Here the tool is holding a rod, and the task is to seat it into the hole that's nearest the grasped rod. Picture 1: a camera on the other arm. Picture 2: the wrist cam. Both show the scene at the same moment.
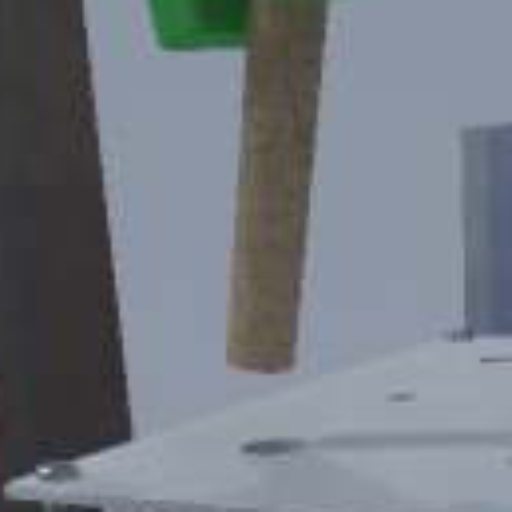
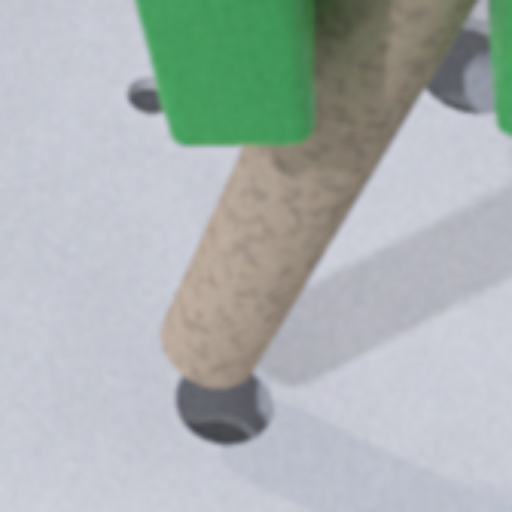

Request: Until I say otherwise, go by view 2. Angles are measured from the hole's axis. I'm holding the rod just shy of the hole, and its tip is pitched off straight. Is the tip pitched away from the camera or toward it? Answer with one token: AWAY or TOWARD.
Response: TOWARD
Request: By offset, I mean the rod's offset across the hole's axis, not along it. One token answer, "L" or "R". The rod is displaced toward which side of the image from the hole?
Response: L
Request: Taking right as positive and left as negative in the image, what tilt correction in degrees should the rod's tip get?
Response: 12°
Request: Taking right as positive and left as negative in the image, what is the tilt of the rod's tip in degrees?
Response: -12°
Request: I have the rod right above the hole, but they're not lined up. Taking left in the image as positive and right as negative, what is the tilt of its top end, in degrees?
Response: -12°
